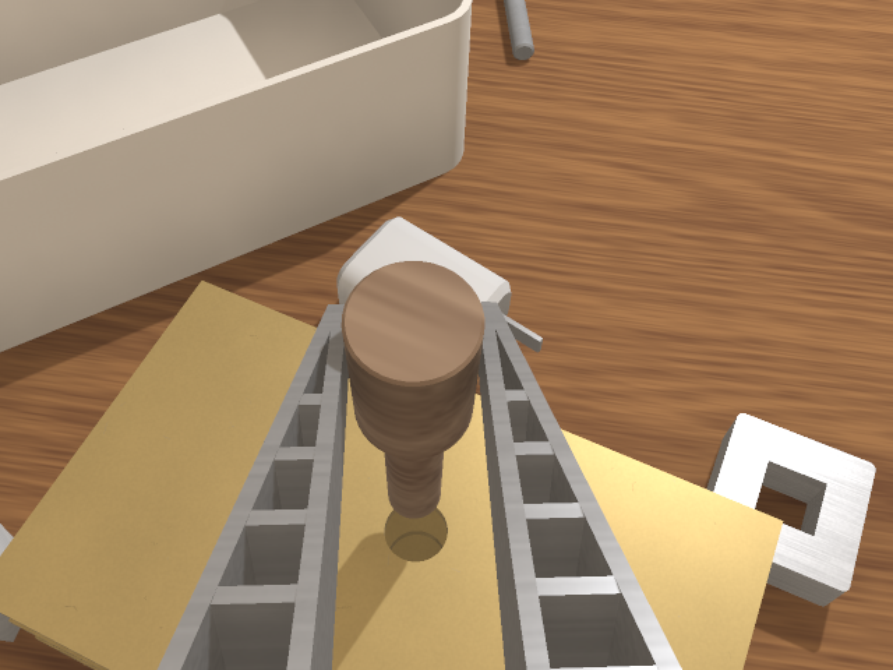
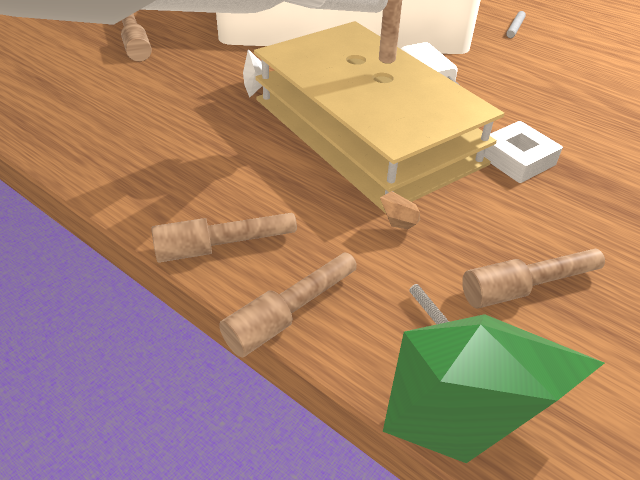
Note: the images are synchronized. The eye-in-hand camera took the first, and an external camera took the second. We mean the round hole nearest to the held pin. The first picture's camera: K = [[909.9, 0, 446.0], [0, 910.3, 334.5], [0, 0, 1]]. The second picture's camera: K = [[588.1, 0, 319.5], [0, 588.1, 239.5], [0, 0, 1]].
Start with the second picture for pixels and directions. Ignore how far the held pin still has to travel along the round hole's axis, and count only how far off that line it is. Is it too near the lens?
No
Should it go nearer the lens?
Yes
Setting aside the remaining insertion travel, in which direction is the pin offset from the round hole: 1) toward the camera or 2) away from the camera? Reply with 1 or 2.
2
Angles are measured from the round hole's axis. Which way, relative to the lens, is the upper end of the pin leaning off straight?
Toward the lens
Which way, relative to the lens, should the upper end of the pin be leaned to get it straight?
Away from the lens
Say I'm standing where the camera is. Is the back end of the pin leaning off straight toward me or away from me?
Toward
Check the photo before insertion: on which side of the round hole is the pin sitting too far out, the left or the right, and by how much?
The right, 1.3 mm
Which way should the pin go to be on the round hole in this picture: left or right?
left
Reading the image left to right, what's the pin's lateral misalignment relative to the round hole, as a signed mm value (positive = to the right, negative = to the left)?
+1.3 mm
